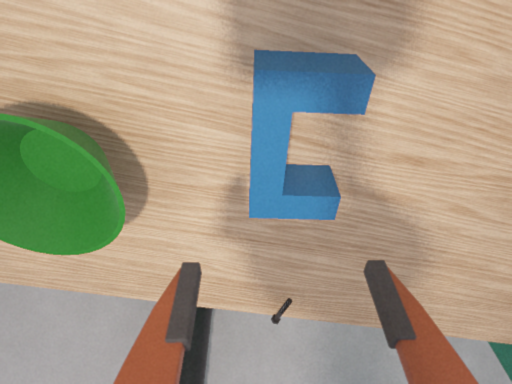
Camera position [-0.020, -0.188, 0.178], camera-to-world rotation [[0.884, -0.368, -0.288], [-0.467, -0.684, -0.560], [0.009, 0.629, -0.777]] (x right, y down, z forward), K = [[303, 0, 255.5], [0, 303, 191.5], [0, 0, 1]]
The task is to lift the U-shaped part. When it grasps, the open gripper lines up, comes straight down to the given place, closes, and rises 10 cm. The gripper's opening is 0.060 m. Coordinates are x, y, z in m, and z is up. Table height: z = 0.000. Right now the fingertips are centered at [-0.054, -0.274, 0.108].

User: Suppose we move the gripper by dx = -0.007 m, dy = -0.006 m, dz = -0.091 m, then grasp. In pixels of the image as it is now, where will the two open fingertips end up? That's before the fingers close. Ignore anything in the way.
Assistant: [217, 155] and [314, 154]

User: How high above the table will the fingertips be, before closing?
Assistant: 0.018 m

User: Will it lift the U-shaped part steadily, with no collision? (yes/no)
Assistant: yes
